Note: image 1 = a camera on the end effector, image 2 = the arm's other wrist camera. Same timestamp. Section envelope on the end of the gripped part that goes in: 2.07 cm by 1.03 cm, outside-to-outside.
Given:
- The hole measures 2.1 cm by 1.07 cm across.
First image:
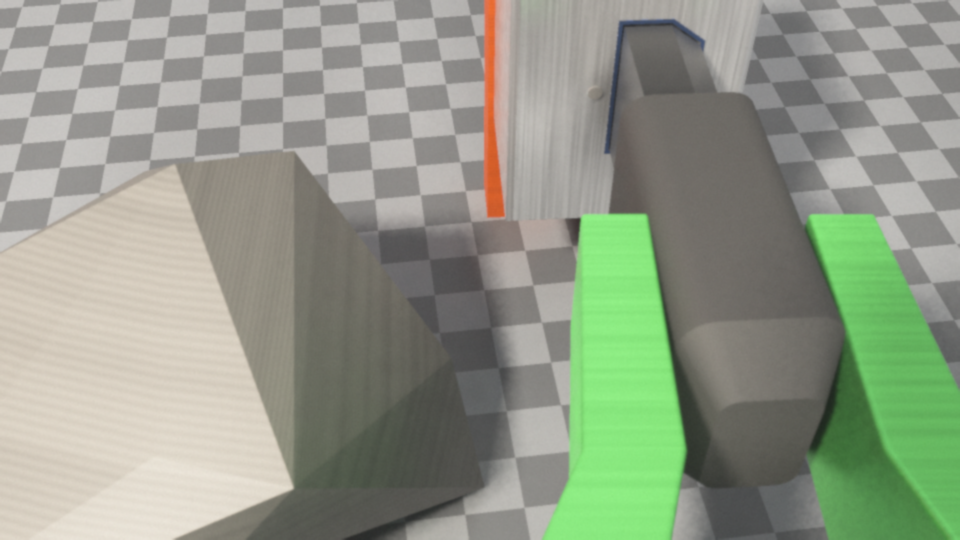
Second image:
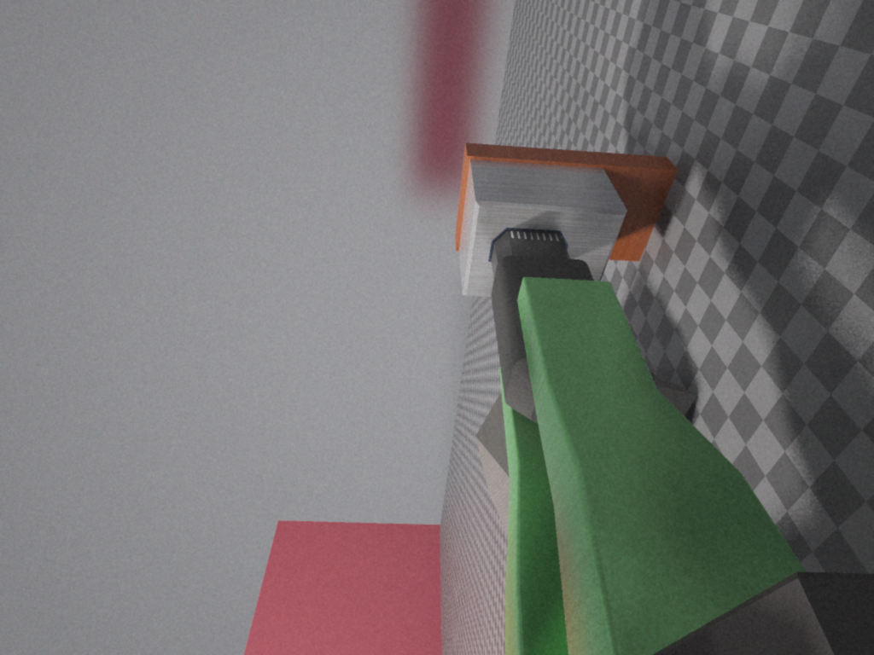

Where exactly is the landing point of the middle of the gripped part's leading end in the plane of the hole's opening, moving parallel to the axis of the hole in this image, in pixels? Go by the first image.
(653, 89)
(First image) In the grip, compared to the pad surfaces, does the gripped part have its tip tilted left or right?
left
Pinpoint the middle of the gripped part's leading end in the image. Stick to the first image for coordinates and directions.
(654, 90)
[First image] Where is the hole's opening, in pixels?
(653, 89)
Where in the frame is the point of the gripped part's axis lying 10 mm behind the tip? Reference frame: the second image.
(534, 267)
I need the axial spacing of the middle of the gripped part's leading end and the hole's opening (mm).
0.2 mm
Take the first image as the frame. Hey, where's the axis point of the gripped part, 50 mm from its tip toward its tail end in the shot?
(740, 380)
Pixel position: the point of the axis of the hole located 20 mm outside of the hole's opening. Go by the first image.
(682, 186)
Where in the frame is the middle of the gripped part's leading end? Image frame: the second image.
(529, 247)
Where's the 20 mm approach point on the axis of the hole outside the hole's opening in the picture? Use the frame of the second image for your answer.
(540, 290)
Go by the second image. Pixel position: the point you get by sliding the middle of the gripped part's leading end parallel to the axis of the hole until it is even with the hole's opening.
(529, 246)
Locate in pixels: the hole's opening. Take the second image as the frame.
(529, 246)
